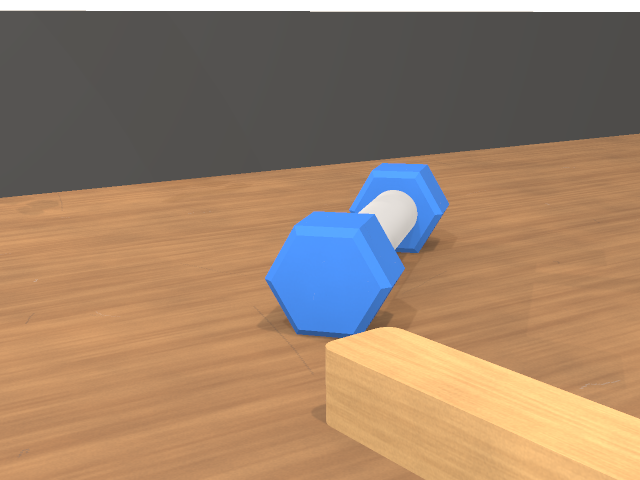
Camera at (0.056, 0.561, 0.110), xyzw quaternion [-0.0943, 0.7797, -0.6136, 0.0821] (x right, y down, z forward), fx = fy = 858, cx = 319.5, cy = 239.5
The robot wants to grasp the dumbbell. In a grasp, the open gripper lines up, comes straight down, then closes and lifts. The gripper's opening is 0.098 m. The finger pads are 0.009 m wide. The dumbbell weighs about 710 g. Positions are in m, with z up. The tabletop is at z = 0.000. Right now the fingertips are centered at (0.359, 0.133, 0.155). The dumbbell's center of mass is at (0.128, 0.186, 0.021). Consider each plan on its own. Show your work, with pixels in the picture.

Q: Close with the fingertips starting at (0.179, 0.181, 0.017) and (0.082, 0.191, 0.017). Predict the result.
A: Open fingertips: (270, 235) and (475, 250)
Their height above the table: 0.017 m
Way in: clear.
The fingers overlap it by 0.016 m from their tips.
Width at the pads: 0.024 m
Once gripped, the pads press on it head-on.
Weight: about 710 g
Center of mass: (373, 235), 0.000 m horizontally from the middle of where it's gripped
The pads can hold that.
Answer: It's held firmly, and lifts cleanly.

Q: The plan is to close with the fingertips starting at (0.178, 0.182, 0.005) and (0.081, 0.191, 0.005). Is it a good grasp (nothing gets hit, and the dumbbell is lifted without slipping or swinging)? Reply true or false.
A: Open fingertips: (271, 260) and (476, 277)
Their height above the table: 0.005 m
Way in: clear.
The fingers overlap it by 0.028 m from their tips.
Width at the pads: 0.024 m
Once gripped, the pads press on it head-on.
Weight: about 710 g
Center of mass: (373, 235), 0.000 m horizontally from the middle of where it's gripped
The pads can hold that.
Answer: true

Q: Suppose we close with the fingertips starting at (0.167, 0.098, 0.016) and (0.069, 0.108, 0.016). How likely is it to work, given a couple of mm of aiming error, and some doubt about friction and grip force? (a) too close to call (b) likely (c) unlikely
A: Open fingertips: (335, 205) and (511, 215)
Their height above the table: 0.016 m
Way in: clear.
The fingers overlap it by 0.026 m from their tips.
They only catch its edge, so the first finger pushes it aside.
Answer: c

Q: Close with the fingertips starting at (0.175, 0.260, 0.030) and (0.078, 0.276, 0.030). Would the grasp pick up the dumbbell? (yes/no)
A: Open fingertips: (218, 250) and (468, 275)
Their height above the table: 0.030 m
Way in: clear.
The fingers overlap it by 0.012 m from their tips.
They meet a corner or a slope.
That's too steep for friction to hold.
Answer: no

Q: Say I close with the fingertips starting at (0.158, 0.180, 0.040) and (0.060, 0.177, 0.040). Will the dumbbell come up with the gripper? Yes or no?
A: Open fingertips: (312, 190) and (528, 196)
Their height above the table: 0.040 m
Way in: clear.
Between the pads: nothing. They close 0.006 m short of it.
Answer: No

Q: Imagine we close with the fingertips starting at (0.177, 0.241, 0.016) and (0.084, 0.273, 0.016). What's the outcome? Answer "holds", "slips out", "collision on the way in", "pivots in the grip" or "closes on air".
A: Open fingertips: (231, 272) and (450, 311)
Their height above the table: 0.016 m
Way in: clear.
The fingers overlap it by 0.026 m from their tips.
Width at the pads: 0.052 m
Once gripped, the pads press on it about 10° from head-on.
Weight: about 710 g
Center of mass: (373, 235), 0.071 m horizontally from the middle of where it's gripped
That's more twist than the pads can resist.
Answer: pivots in the grip
